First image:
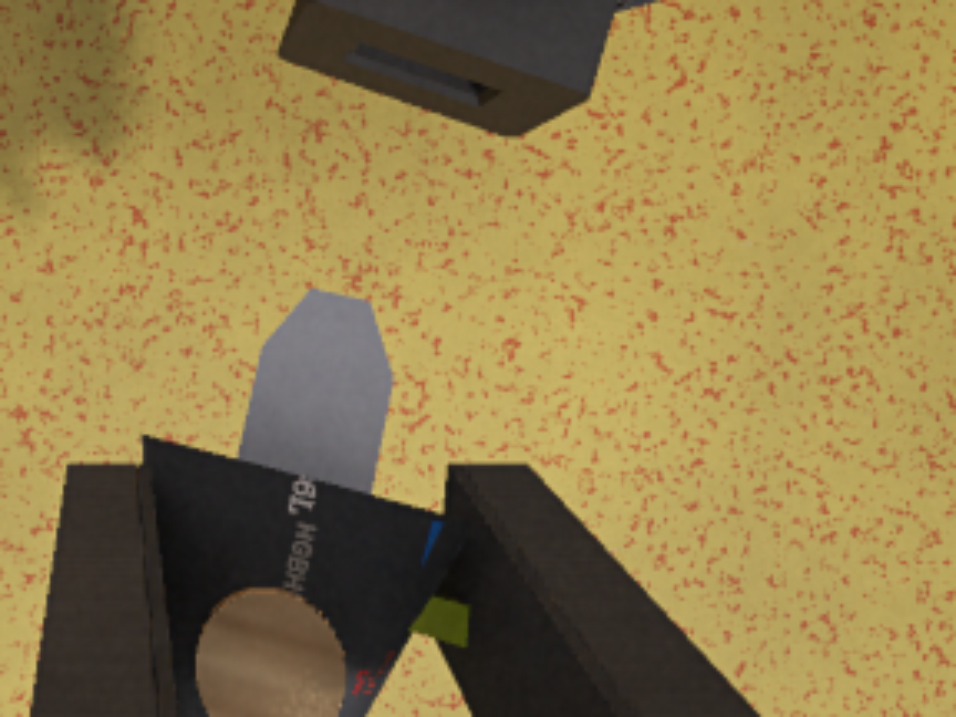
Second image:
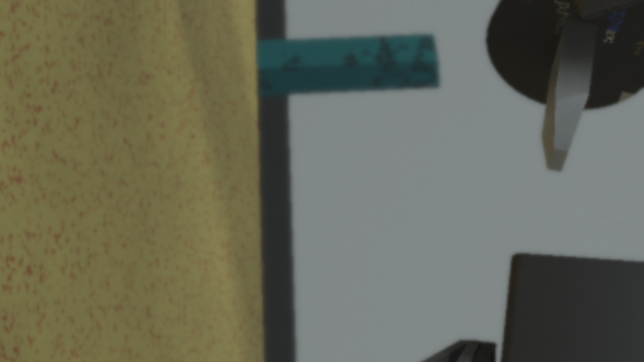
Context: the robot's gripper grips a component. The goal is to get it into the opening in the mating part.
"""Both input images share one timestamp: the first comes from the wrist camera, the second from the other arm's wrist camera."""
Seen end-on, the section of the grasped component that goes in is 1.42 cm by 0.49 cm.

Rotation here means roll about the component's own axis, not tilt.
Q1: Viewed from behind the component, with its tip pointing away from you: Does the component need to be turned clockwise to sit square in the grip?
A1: Yes
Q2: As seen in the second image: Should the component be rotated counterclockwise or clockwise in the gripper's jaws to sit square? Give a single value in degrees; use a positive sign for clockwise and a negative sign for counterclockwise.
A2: -8
